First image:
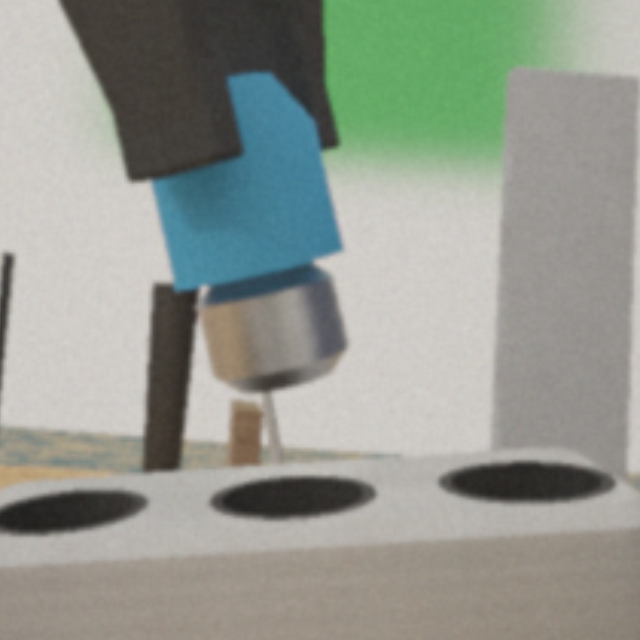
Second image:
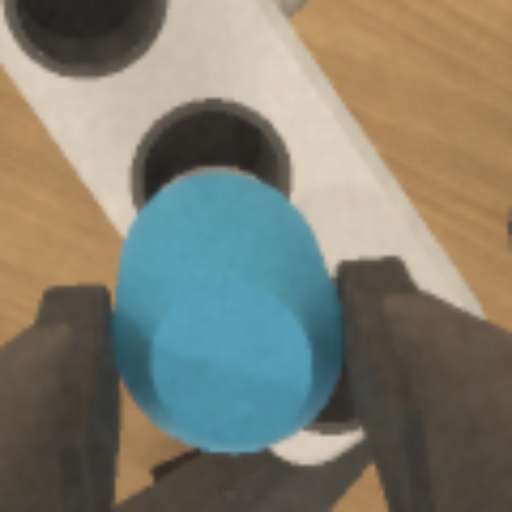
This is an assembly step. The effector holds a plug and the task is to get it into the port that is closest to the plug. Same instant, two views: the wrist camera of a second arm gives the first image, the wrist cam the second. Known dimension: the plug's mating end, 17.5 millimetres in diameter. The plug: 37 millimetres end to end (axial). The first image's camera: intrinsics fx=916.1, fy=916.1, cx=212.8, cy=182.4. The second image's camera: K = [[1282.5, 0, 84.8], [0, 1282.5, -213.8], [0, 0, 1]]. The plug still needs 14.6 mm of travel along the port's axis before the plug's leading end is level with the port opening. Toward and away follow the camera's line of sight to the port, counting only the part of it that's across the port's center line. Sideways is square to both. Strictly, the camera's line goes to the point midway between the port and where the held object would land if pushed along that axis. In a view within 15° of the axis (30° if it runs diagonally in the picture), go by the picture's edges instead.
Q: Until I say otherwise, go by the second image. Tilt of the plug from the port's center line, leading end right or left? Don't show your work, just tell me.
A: Right
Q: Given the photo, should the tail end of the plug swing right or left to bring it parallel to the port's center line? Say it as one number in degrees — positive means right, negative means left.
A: 4.0
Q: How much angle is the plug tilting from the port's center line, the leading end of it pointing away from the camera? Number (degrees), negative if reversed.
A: 7.9
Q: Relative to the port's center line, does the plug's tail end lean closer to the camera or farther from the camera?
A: Closer
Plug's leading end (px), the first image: (285, 380)
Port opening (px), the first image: (292, 495)
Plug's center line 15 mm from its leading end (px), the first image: (257, 261)
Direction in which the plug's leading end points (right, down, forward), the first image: [0.23, 0.97, -0.05]
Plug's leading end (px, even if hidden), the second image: (216, 236)
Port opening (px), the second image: (211, 179)
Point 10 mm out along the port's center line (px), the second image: (223, 209)
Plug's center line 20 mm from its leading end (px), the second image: (223, 295)
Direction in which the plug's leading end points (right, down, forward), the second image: [0.07, 0.05, 1.00]
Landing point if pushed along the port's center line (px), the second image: (199, 190)
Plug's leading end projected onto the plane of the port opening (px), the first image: (295, 500)
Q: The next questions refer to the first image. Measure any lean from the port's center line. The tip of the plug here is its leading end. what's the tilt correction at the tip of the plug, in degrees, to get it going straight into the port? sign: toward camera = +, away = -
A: +2.2°
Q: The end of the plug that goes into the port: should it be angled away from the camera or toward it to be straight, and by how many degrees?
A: Toward the camera, 2.2°
